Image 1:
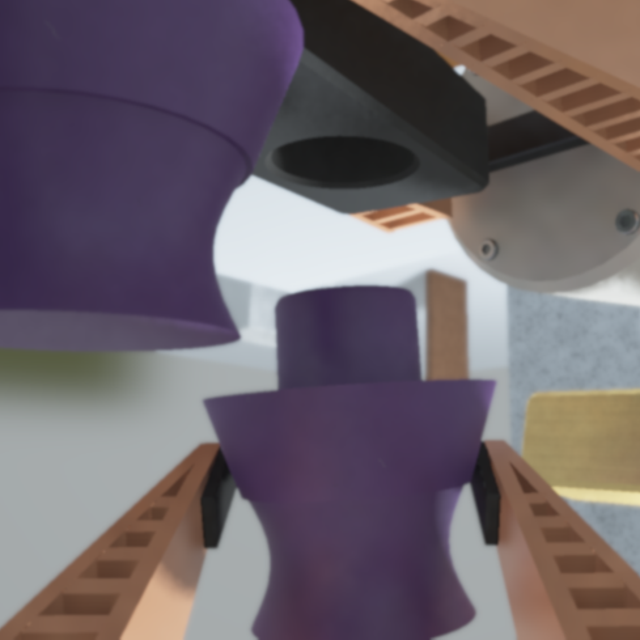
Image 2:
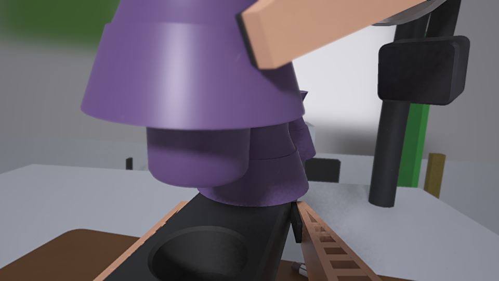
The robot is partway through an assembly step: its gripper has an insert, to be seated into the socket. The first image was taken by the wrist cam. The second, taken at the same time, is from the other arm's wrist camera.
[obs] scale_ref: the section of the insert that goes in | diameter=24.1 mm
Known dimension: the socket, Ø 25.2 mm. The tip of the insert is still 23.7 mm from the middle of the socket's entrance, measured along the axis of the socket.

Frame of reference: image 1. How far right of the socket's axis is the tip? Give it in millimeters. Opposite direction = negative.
+0.4

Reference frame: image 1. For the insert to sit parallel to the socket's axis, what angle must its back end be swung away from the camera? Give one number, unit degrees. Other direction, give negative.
0

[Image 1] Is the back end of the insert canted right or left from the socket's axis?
right
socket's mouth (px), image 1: [342, 165]
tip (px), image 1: [345, 297]
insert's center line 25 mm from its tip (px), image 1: [354, 447]
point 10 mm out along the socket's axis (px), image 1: [342, 220]
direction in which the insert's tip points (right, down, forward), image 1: [-0.07, -0.98, 0.18]
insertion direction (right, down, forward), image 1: [-0.01, -0.98, 0.18]
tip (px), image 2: [199, 167]
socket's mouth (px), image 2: [201, 252]
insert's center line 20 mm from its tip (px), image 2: [199, 85]
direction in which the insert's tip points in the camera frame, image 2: [-0.05, 0.96, 0.28]
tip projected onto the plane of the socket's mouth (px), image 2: [202, 252]
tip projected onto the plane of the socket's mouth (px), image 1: [344, 165]
